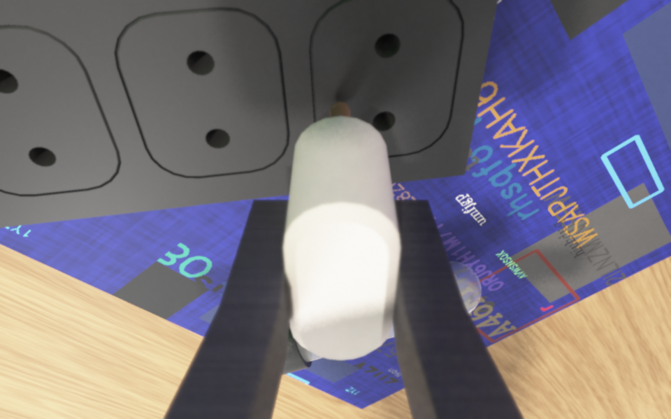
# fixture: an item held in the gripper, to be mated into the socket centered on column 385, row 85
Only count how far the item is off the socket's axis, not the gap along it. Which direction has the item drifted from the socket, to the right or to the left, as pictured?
It has drifted to the left.

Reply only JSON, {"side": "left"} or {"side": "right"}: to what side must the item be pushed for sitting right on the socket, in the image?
{"side": "right"}

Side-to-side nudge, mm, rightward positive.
14.1 mm

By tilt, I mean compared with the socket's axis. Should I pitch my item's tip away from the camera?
No.

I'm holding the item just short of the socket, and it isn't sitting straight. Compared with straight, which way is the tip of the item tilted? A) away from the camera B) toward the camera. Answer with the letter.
A

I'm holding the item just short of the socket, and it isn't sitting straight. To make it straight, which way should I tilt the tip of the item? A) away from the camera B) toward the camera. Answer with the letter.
B

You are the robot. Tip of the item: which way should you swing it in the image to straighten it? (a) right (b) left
b

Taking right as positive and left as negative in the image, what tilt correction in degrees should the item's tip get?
-6°

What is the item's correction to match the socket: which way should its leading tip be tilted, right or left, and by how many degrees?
Left, 6 degrees

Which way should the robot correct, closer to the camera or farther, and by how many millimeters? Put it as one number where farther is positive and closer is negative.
-10.0 mm

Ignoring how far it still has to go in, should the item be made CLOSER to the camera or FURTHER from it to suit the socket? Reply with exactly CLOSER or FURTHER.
CLOSER

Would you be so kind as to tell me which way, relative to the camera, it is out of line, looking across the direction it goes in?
Away from the camera

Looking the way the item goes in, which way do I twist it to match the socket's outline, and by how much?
Counterclockwise, 2°

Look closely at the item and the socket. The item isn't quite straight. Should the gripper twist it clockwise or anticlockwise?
anticlockwise

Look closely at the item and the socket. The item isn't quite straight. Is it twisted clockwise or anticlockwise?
clockwise
